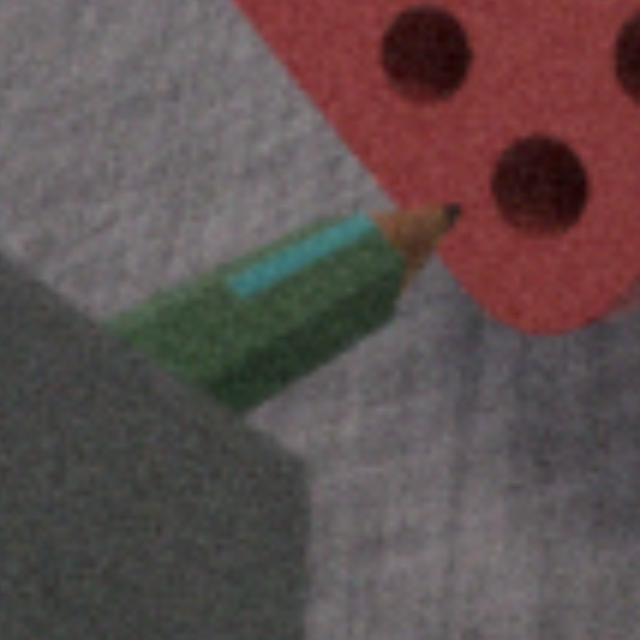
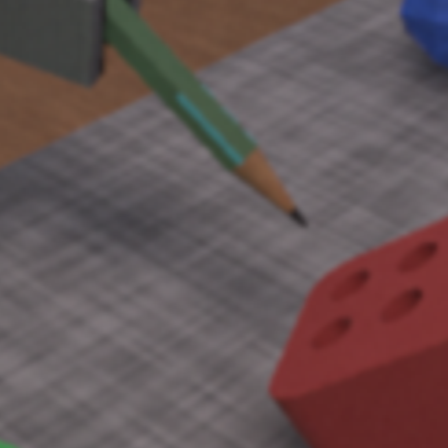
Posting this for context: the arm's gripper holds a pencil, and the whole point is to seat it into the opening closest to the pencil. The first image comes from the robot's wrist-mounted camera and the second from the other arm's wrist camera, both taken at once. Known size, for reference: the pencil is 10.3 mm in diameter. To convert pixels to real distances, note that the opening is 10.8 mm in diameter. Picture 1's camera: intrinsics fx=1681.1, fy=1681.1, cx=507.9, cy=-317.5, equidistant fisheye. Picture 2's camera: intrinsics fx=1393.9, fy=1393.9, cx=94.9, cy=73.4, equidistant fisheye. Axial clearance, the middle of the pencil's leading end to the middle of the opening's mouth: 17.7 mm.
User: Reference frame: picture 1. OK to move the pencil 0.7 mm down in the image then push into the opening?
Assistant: Not yet. That move goes the wrong way. Swing the pencil's back end 9° up in the image and 3° away from the camera, pivoting on its leading end. Move the pencil 0.7 mm up in the image. Then push it straight in.
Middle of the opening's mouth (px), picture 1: (539, 187)
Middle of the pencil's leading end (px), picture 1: (457, 209)
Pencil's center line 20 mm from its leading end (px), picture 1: (360, 265)
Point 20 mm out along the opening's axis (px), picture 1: (443, 203)
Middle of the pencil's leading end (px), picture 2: (306, 227)
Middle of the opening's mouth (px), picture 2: (350, 285)
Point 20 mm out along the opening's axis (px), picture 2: (303, 219)
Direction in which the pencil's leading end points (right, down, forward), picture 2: [0.68, 0.73, 0.05]
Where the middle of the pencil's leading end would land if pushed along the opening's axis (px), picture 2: (348, 285)
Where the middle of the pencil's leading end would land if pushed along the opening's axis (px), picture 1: (541, 193)
